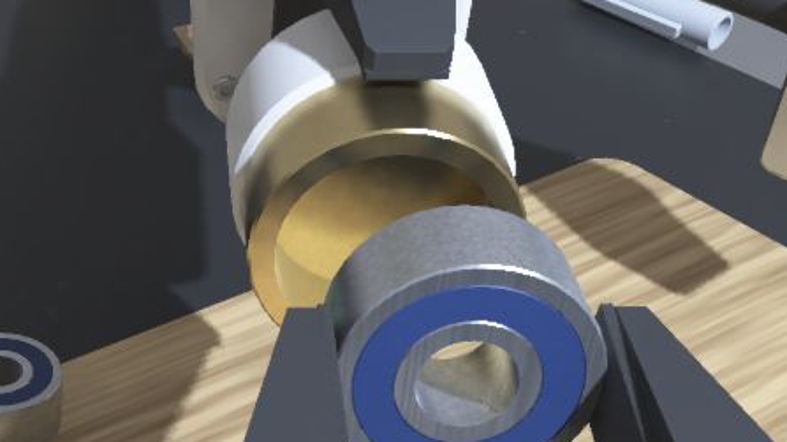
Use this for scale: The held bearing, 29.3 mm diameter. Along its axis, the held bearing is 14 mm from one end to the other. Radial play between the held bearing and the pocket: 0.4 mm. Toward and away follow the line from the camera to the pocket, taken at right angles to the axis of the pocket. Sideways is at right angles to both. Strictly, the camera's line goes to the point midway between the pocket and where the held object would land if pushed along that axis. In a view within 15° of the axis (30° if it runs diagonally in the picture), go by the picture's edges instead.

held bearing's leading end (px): (447, 318)
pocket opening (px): (385, 252)
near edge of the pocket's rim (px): (361, 160)
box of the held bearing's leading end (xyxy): [321, 206, 577, 420]
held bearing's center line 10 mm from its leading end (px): (460, 364)
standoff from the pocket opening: 25.1 mm
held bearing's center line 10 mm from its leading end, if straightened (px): (462, 372)
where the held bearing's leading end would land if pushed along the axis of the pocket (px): (415, 205)

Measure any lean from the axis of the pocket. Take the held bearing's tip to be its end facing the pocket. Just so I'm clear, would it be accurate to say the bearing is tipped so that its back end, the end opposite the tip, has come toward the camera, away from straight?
Yes

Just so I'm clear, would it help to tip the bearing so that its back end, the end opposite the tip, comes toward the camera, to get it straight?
No

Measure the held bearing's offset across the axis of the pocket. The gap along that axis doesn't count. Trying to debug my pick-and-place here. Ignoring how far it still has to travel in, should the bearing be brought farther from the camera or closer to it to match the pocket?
Farther
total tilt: 6°
